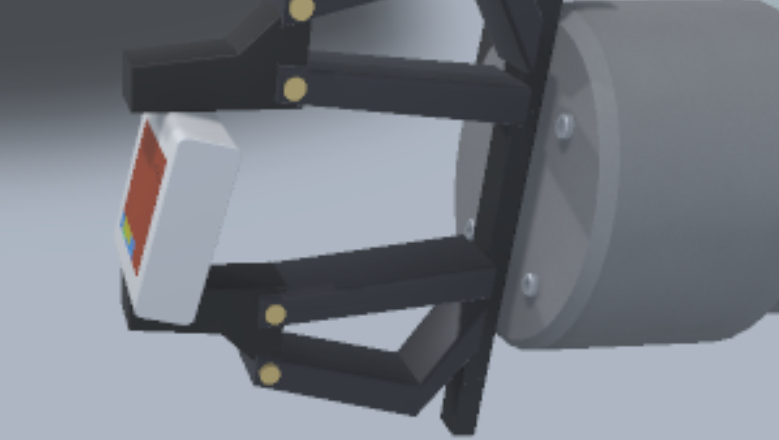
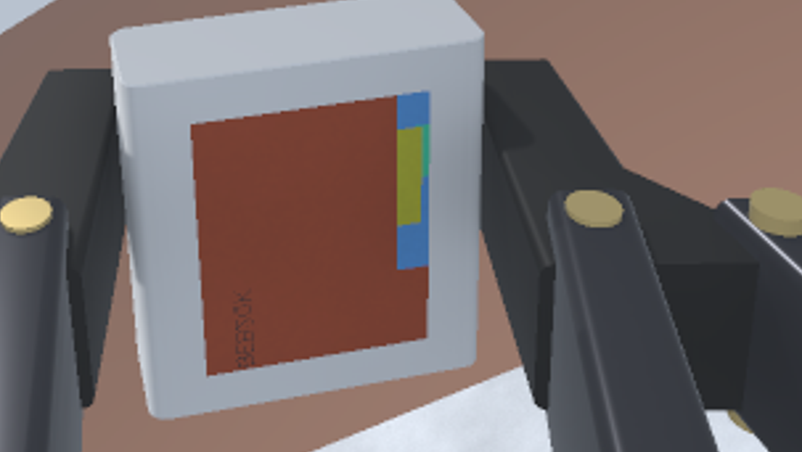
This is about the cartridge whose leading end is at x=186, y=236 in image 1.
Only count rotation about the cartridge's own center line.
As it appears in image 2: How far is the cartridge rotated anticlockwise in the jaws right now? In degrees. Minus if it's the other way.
13
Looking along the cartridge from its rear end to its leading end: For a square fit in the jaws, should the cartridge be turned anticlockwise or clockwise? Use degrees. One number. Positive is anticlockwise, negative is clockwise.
-13
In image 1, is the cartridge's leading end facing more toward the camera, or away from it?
Toward
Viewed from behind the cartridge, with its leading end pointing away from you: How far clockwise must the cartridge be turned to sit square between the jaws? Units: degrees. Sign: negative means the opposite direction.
13
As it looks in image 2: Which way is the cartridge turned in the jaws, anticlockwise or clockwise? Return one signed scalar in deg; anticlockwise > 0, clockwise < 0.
13
